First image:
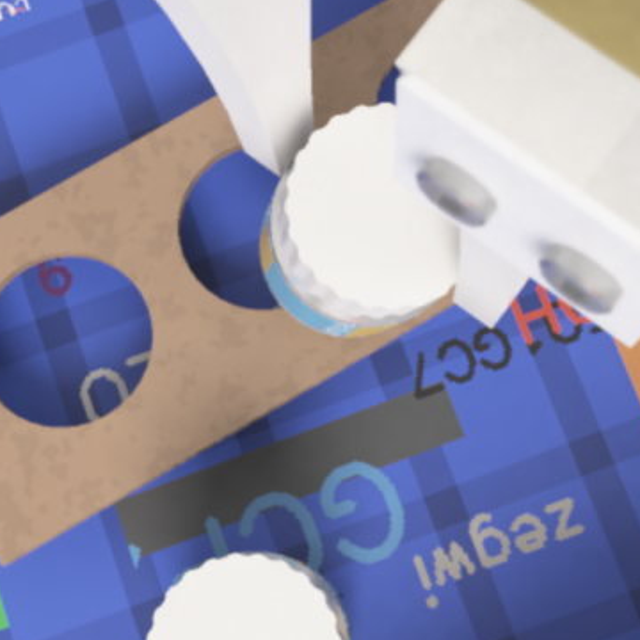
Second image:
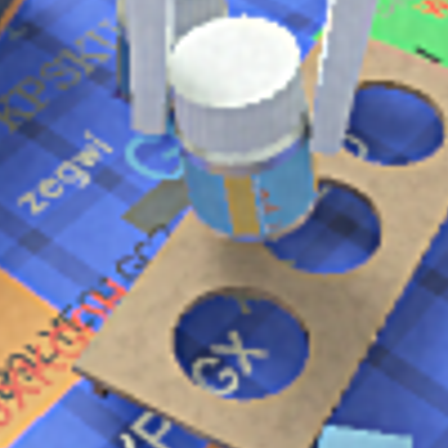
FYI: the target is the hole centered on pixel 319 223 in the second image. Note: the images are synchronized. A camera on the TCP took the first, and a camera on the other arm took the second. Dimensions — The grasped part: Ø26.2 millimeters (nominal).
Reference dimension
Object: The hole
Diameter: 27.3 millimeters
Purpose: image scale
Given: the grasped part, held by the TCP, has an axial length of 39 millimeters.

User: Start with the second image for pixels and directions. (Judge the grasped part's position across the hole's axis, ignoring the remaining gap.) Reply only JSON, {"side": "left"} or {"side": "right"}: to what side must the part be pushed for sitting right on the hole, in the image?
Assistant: {"side": "right"}
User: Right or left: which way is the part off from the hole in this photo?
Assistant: It's off to the left.
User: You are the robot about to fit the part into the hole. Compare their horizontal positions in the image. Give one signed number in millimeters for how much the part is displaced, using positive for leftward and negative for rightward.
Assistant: +13.9 mm
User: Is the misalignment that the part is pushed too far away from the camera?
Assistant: No
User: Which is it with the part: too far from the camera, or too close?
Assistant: Too close to the camera, 3.3 mm.
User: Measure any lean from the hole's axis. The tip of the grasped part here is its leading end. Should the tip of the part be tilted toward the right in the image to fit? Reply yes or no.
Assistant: no
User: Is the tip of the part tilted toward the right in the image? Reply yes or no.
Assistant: yes
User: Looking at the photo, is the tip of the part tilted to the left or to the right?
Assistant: To the right.
